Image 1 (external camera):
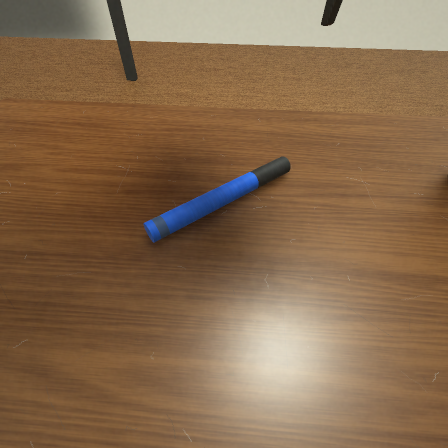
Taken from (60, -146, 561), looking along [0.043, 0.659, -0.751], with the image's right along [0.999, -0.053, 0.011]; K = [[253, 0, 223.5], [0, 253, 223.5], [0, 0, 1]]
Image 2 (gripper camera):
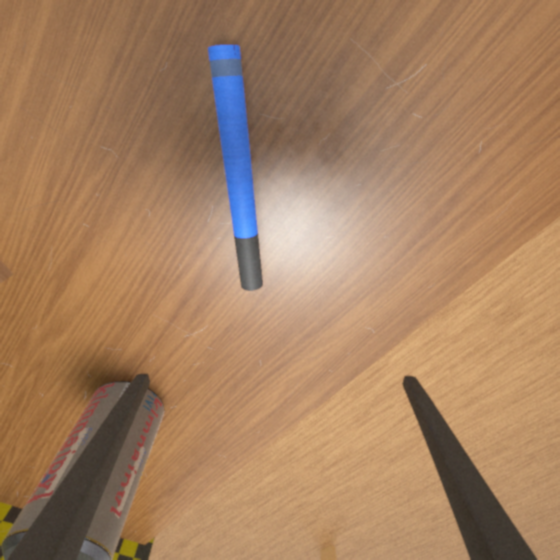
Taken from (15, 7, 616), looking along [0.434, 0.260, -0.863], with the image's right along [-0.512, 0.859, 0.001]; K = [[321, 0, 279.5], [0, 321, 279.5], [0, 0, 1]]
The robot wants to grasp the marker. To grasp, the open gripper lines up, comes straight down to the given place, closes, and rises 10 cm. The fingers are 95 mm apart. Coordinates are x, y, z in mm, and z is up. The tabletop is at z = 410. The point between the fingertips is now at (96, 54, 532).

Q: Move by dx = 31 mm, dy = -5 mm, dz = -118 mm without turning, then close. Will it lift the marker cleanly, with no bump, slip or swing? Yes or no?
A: Yes

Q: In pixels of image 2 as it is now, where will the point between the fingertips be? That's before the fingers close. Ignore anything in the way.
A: (249, 277)

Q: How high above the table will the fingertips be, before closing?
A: 4 mm
